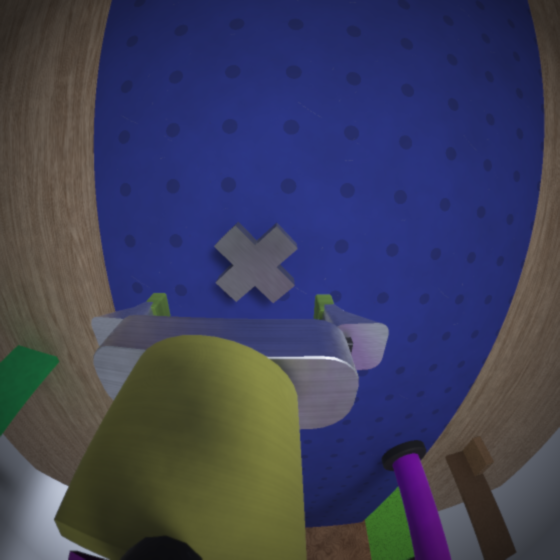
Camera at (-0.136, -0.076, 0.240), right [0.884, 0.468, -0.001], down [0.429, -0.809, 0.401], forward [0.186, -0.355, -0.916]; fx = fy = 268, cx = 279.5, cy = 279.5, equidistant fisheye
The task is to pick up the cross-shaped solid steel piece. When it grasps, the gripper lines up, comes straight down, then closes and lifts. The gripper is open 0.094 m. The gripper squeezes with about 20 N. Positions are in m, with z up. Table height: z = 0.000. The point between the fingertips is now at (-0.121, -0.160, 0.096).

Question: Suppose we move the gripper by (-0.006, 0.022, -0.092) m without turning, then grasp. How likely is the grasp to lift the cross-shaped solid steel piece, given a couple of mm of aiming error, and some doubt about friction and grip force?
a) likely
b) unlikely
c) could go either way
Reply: c

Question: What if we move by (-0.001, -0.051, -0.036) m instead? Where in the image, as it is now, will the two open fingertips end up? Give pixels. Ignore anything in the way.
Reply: (167, 329) and (276, 333)

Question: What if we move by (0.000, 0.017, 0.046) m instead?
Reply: (144, 324) and (344, 329)
